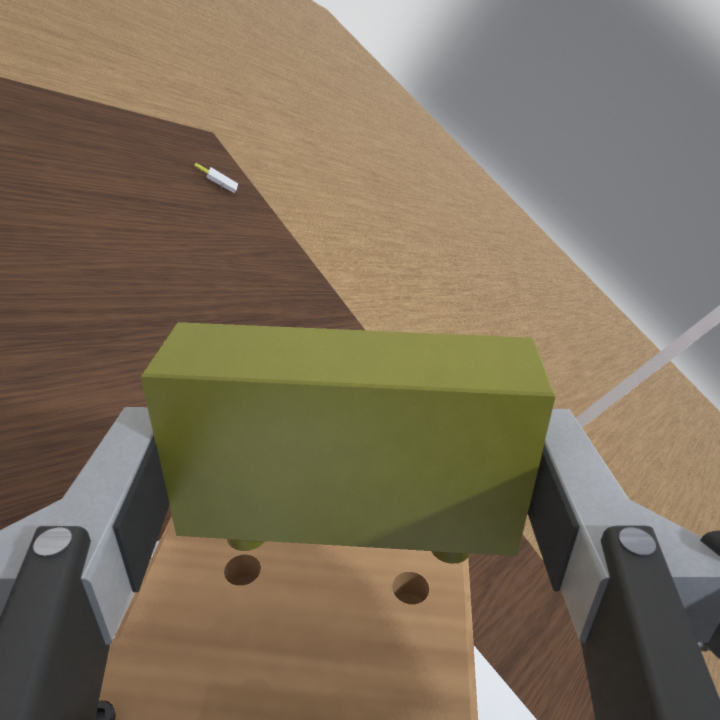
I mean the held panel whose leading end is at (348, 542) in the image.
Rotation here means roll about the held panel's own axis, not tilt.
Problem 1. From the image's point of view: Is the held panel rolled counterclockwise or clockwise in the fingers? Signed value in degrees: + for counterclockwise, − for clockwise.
-4

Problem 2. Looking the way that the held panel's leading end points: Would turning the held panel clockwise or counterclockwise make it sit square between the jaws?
Counterclockwise
